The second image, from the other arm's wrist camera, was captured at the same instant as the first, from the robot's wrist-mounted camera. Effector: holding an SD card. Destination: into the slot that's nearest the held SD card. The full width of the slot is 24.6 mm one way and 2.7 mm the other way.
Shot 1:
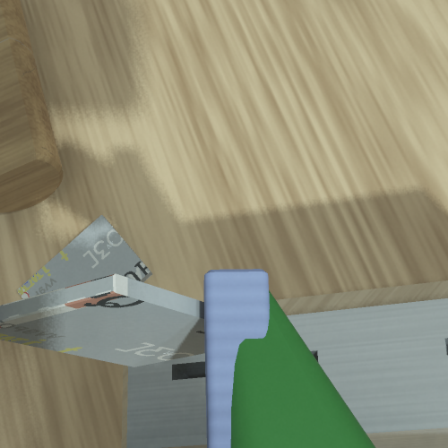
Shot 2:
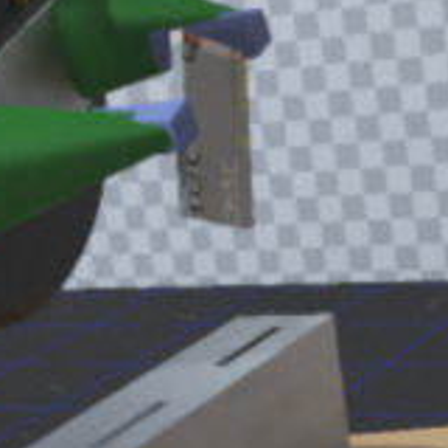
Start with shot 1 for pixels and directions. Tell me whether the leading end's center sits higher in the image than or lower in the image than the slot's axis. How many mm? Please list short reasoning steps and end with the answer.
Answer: Leading end at (201, 346), slot at (243, 365)
Gap along the axis ≈ 22.7 mm
Pushed straight in, it lands at (242, 382)
Its miss has a component of 17.2 px down in the image
Scale that way ≈ 6.09 px/mm
Offset = 17.2 / 6.09 = 2.8 mm
=> lower, 2.8 mm

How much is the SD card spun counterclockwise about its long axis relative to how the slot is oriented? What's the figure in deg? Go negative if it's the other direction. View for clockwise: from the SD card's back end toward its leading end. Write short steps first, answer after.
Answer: Across its leading end, its midline runs from (200, 339) to (201, 354)
Matched to the slot, that would run from (200, 339) to (201, 354)
So it's rolled about 0°
=> 0

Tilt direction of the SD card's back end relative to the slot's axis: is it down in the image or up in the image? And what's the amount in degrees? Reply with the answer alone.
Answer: down, 4°

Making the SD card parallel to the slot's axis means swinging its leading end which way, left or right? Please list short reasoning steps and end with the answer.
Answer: Leading end at (201, 346)
30 mm back along its center line: (46, 307)
If it were straight, that would be at (120, 277)
The difference has a component of 79.1 px left
At about 8.23 px/mm, that's 79.1 / 8.23 = 9.6 mm
Its back end leans asin(9.6 / 30) = 19° that way, so its leading end points right
=> left
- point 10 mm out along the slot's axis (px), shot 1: (226, 350)
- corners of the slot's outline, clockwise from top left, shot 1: (172, 364), (317, 350), (318, 366), (172, 380)
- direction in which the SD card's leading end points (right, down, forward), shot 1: [0.59, 0.27, 0.76]
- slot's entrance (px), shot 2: (249, 345)
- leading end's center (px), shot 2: (217, 222)
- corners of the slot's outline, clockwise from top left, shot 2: (211, 366), (271, 327), (284, 326), (225, 365)
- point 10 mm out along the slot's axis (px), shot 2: (241, 291)
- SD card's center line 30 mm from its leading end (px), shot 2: (210, 53)
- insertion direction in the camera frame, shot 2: [0.16, 0.95, 0.28]
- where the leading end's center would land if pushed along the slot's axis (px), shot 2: (235, 345)

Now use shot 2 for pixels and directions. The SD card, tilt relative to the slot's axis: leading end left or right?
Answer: left
